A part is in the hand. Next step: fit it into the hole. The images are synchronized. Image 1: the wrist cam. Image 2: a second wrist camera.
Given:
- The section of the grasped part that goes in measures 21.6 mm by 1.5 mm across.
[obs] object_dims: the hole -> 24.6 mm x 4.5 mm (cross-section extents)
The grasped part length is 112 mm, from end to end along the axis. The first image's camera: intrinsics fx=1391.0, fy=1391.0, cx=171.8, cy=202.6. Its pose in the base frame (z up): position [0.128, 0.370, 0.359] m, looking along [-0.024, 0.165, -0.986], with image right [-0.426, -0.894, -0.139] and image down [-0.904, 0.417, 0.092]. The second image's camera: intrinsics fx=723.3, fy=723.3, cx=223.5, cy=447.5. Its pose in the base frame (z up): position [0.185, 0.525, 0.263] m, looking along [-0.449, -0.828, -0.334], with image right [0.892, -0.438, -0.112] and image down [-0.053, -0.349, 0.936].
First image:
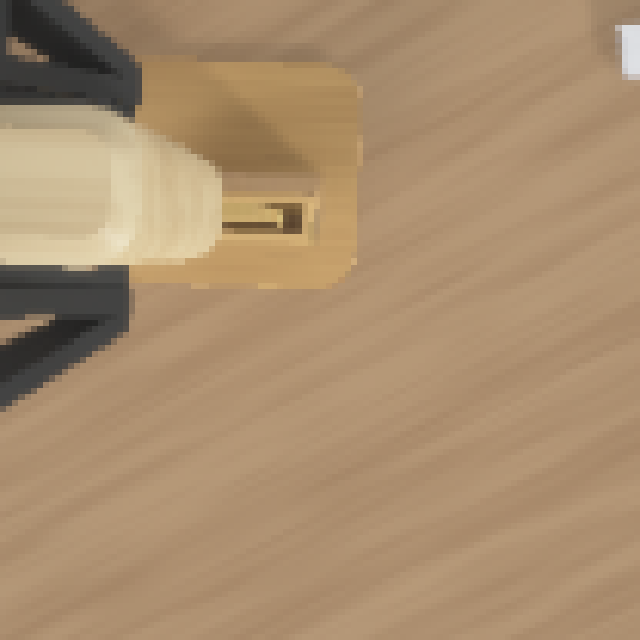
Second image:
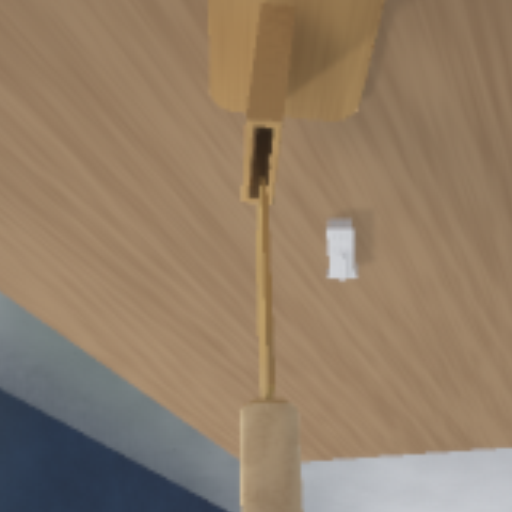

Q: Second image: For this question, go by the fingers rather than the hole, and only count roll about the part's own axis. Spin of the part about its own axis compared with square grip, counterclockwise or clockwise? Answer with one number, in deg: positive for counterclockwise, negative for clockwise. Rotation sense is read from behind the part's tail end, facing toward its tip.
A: 0

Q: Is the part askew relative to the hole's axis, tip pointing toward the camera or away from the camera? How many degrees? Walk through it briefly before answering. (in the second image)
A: If it were straight, the part would be seen about 51° from end-on
It's seen about 51° from end-on
Its tail end leans 51 - 51 = 0°
Answer: 0 deg

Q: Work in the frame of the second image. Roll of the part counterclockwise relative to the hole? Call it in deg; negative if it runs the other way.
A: 0
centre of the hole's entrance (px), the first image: (225, 216)
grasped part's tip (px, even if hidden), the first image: (216, 216)
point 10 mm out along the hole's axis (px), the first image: (218, 222)
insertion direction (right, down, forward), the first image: [0.14, -0.09, 0.99]
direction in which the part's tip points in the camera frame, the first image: [0.15, 0.03, 0.99]
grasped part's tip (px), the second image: (260, 197)
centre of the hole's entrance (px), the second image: (260, 166)
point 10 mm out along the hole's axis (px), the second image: (256, 200)
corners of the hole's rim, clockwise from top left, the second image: (253, 126), (273, 128), (266, 200), (248, 198)
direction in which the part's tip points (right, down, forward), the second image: [-0.01, -0.94, 0.34]
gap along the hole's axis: 9.4 mm
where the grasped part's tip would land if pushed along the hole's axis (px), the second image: (264, 165)
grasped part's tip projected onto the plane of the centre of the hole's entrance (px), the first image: (222, 210)
